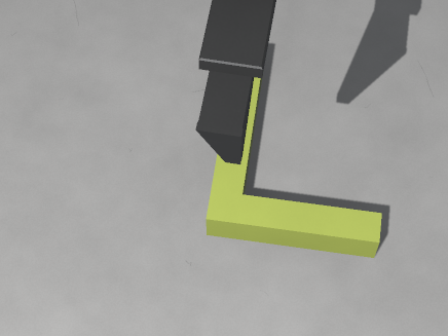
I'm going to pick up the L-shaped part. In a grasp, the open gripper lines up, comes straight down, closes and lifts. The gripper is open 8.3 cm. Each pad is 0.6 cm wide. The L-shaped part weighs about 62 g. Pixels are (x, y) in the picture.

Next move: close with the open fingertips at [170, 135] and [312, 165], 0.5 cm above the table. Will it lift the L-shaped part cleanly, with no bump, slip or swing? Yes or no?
Yes
